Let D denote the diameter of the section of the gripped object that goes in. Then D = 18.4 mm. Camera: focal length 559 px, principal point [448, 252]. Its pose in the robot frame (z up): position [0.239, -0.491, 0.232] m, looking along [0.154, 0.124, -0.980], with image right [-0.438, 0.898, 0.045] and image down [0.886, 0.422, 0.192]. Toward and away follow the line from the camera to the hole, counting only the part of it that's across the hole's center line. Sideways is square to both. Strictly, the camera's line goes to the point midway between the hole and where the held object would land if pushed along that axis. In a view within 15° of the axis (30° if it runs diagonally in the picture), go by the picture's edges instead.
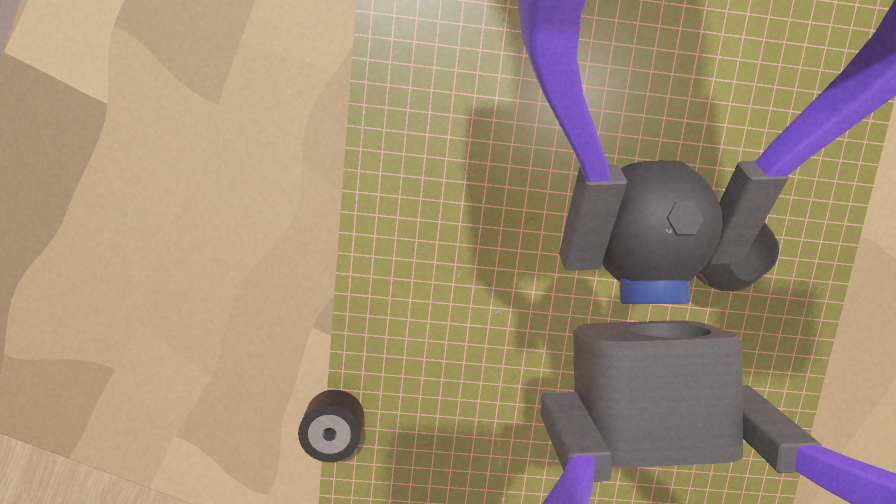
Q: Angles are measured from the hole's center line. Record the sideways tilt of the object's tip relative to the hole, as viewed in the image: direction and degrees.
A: Right, 1.8°
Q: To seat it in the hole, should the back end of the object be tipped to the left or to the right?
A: right
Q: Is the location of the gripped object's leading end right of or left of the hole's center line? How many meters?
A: Left, 0.0037 m
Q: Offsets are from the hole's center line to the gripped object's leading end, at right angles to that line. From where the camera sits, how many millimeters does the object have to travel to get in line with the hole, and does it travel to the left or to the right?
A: 3.7 mm, to the right
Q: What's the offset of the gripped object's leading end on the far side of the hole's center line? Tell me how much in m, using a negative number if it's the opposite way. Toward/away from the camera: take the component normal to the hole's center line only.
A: +0.0014
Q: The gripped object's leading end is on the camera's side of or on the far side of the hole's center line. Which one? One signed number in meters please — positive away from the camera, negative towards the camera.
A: +0.0014
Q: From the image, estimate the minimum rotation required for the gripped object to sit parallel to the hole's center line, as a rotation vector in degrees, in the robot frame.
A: [-4, 6, 1]
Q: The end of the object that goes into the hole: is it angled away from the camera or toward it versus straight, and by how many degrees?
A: Toward the camera, 7.2°
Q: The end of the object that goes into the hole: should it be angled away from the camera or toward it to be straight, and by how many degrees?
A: Away from the camera, 7.2°
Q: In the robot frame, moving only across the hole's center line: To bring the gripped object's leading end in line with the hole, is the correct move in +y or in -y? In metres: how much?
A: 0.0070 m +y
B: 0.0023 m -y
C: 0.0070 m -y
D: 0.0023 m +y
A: D
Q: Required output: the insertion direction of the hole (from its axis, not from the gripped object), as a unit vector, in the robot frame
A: [0.88, 0.45, 0.15]
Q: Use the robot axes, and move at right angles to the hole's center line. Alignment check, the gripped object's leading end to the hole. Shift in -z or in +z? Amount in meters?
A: +z, 0.0027 m
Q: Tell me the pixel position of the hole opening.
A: [669, 330]
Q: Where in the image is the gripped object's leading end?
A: [654, 303]
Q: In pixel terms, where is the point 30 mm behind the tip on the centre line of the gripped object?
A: [650, 197]
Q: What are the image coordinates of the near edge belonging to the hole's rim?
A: [669, 337]
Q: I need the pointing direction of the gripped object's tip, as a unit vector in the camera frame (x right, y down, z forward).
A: [0.01, 1.00, -0.08]
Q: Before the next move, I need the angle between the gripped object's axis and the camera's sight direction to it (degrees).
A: 89.3 degrees
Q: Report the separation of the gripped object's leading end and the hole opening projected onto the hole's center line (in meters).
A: 0.0069 m
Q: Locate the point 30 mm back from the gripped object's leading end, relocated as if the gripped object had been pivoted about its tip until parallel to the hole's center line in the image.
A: [653, 195]
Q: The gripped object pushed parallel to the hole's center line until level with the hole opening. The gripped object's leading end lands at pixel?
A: [654, 328]
